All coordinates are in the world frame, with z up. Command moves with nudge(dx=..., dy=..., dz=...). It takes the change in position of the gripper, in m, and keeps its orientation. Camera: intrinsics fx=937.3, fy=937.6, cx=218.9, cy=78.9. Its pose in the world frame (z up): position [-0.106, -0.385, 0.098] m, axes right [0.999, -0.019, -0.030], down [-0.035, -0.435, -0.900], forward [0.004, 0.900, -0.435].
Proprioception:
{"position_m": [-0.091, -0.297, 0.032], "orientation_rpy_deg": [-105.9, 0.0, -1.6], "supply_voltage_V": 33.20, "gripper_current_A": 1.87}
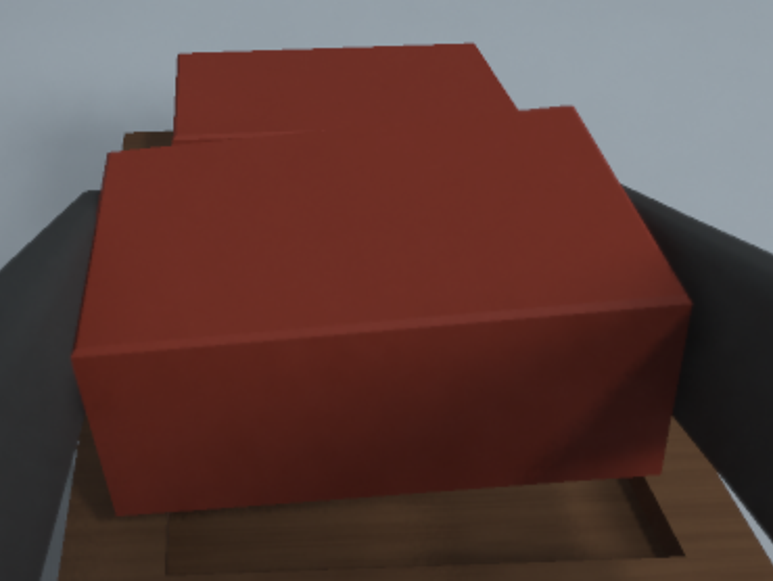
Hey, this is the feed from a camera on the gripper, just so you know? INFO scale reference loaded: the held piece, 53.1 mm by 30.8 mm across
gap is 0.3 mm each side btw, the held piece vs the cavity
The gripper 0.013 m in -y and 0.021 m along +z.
nudge(dx=0.000, dy=-0.013, dz=0.021)
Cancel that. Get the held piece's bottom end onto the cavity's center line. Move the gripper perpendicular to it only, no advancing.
nudge(dx=0.004, dy=0.000, dz=0.000)
